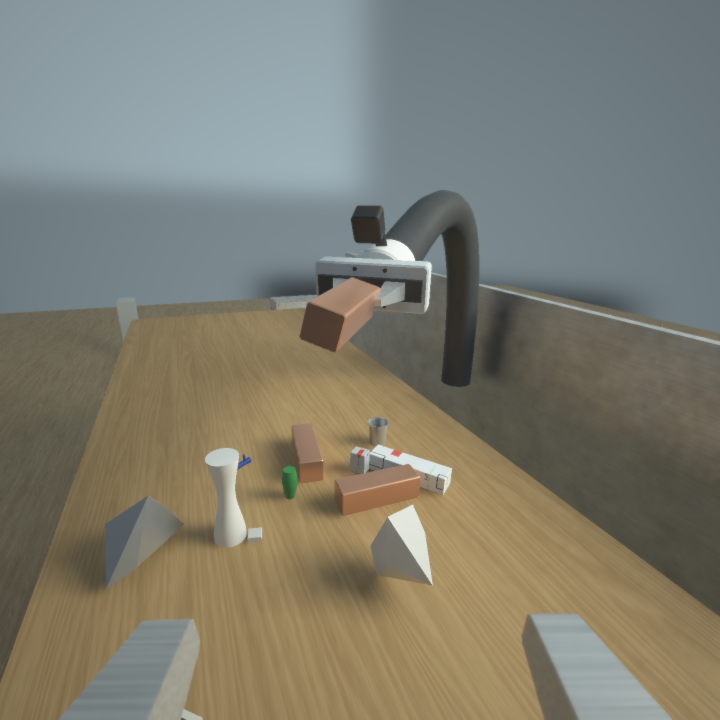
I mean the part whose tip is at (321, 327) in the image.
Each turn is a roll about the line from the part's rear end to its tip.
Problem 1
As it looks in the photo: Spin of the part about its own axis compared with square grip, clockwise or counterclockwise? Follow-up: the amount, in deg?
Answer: 16 degrees clockwise
